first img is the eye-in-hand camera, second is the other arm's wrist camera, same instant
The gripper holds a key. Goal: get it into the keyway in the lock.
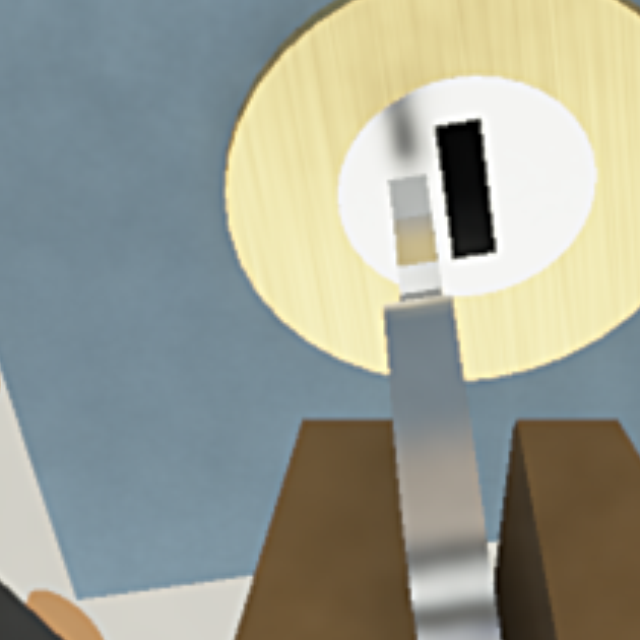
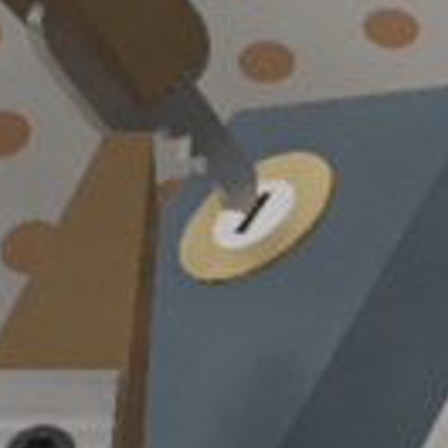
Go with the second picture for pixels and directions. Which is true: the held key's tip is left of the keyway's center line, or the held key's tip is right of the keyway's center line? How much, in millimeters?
Right, 0.1 mm
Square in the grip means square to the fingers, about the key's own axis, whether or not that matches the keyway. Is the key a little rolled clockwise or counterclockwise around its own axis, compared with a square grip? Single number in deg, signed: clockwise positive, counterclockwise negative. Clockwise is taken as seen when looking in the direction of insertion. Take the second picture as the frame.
-11
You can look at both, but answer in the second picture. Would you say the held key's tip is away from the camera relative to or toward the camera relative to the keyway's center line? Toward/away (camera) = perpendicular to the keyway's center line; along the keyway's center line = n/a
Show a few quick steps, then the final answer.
The second picture: tip at [248, 206], keyway at [253, 213]
The first picture: tip at [411, 204], keyway at [466, 190]
Let g be the gap along the axis, d the offset away from the second picture's camera, and s the offset to the right in the second picture
s ≈ 0.1 mm
In the second picture it looks 1.2 mm out along the axis: 0.87 g + 0.5 d = 1.2
In the first picture it looks -3.1 mm across the axis (right is positive): 0.81 d - 0.59 s = -3.1
Solving: g = 3.5 mm, d = -3.8 mm
Final answer: Toward
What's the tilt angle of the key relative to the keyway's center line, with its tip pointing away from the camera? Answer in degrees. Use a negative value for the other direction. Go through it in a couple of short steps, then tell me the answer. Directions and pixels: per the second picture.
Tip at [248, 206]
20 mm back along its center line: [176, 108]
If it were straight, that would be at [176, 108]
The difference has a component of 0.0 px away from the camera
At about 2.71 px/mm, that's 0.0 / 2.71 = 0.0 mm
Its tail end leans asin(0.0 / 20) = 0° that way
Final answer: 0
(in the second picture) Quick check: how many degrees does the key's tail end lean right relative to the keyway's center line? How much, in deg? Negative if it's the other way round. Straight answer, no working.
0
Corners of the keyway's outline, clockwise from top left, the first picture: [433, 124], [481, 116], [497, 253], [451, 260]
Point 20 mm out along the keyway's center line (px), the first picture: [500, 409]
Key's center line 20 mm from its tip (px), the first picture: [439, 433]
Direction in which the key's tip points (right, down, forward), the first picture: [0.00, -0.71, 0.71]
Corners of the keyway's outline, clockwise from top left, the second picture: [261, 192], [273, 192], [244, 235], [232, 235]
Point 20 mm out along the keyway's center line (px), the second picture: [183, 118]
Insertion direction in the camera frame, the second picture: [0.52, 0.69, 0.50]
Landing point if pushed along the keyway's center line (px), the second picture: [260, 222]
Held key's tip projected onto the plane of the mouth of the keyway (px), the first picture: [407, 169]
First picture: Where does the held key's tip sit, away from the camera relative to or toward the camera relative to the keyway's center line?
Toward
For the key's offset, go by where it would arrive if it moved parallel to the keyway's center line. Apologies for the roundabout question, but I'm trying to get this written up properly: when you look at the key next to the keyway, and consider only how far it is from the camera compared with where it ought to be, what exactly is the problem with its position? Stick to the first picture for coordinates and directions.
It's too close to the camera
